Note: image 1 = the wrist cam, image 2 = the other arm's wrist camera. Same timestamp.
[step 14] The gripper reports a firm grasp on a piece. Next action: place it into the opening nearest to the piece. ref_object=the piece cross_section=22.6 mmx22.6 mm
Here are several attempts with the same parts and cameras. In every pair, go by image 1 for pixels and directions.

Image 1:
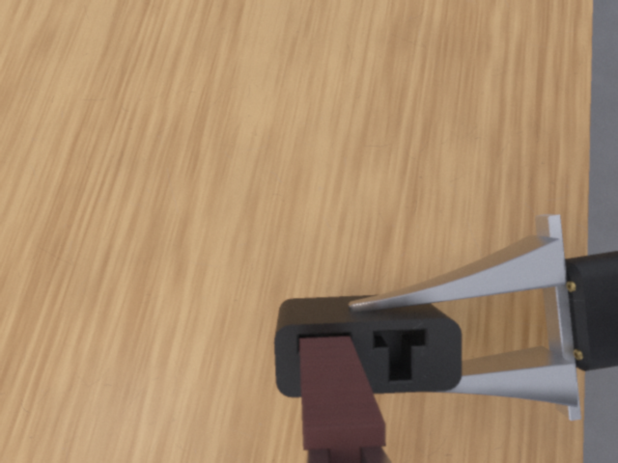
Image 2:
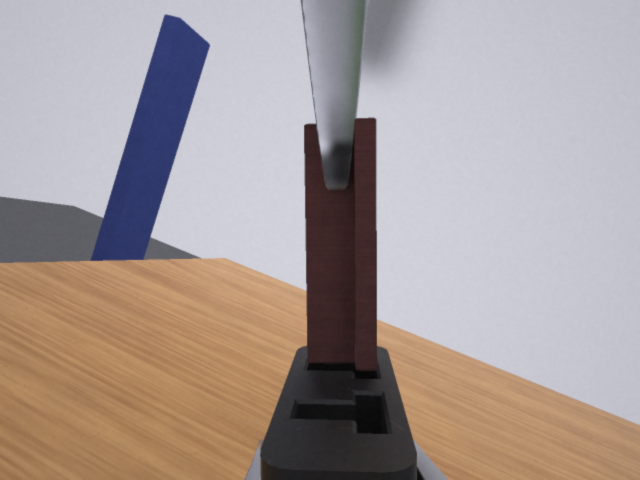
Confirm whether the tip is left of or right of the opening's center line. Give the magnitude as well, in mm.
0.0 mm
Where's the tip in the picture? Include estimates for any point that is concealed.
(325, 361)

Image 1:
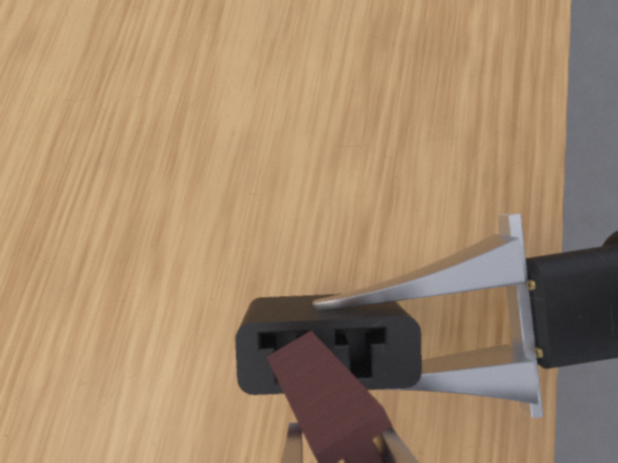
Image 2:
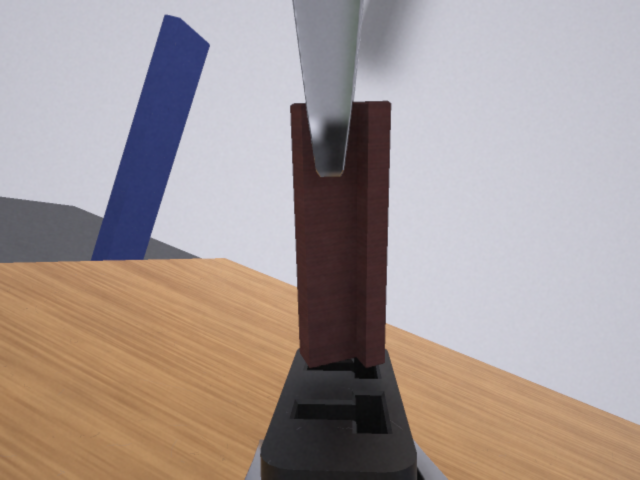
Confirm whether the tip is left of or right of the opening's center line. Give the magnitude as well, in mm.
6.5 mm right
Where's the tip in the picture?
(300, 364)

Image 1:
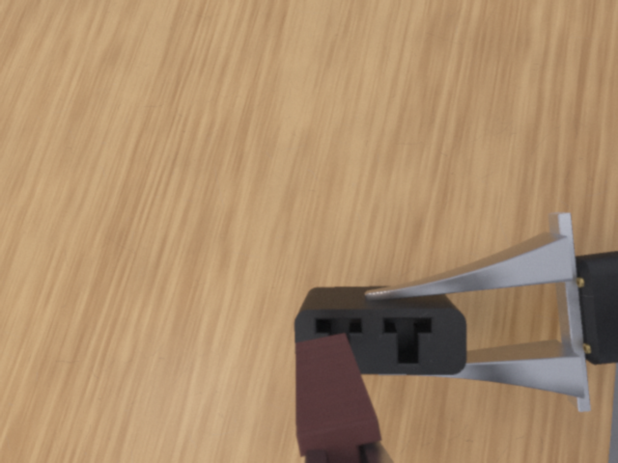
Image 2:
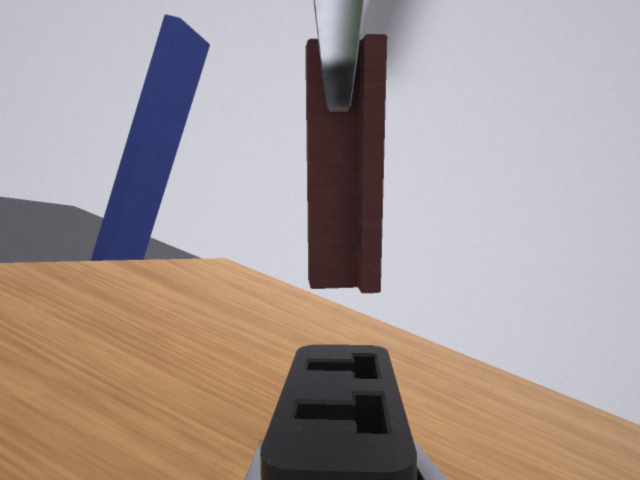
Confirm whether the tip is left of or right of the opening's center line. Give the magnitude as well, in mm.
5.3 mm left
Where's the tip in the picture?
(325, 361)
